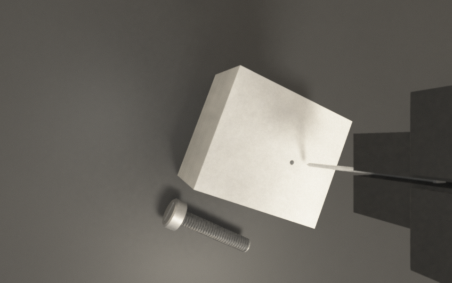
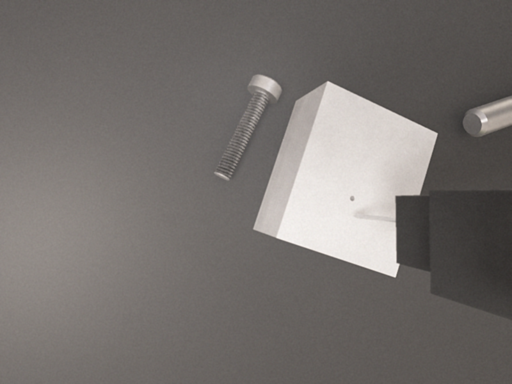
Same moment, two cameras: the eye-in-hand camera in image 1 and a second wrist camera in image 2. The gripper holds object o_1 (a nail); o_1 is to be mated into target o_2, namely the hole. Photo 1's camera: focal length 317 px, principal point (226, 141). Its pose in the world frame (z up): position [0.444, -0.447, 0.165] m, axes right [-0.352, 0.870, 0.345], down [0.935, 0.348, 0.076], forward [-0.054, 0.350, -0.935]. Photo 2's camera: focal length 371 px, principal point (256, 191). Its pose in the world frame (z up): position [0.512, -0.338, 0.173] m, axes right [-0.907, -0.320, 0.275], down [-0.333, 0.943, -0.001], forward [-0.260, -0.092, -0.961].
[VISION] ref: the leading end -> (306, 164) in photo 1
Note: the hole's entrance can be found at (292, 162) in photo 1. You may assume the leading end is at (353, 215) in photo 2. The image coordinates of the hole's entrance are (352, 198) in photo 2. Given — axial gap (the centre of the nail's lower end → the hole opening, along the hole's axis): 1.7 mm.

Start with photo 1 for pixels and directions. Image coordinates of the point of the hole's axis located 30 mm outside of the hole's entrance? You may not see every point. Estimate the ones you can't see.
(333, 173)
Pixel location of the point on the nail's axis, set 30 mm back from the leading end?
(351, 169)
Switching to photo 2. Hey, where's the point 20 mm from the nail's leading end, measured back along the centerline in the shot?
(385, 219)
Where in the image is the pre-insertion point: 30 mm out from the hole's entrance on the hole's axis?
(398, 200)
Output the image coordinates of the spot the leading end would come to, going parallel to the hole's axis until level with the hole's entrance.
(350, 215)
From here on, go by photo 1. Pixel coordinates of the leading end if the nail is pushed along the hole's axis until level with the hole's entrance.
(304, 163)
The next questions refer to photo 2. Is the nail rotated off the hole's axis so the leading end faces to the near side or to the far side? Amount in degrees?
near side, 4°
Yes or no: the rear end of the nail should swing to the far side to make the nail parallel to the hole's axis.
no
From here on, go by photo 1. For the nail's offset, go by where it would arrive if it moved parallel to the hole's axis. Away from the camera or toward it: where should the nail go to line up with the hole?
Toward it
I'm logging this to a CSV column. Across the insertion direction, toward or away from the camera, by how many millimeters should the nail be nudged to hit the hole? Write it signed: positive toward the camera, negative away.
7
